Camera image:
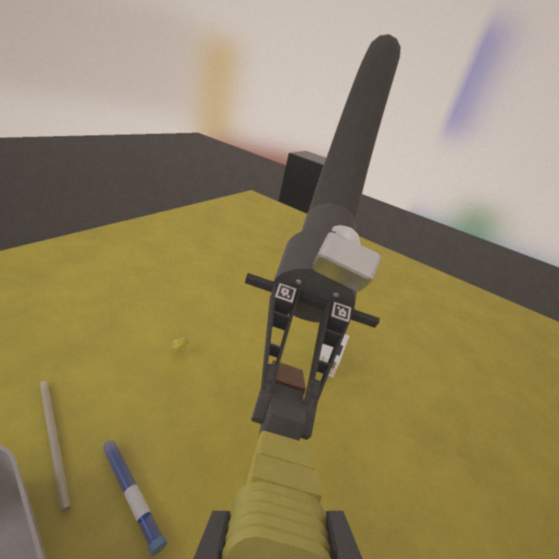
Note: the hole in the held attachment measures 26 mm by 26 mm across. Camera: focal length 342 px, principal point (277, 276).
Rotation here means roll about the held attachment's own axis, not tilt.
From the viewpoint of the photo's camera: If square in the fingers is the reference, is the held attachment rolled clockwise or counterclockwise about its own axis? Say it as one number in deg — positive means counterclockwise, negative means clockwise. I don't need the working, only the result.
-16.1
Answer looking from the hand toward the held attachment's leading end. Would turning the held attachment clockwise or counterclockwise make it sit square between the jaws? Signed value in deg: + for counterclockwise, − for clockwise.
16.1
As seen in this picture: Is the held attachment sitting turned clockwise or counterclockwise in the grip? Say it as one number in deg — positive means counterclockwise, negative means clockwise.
-16.1
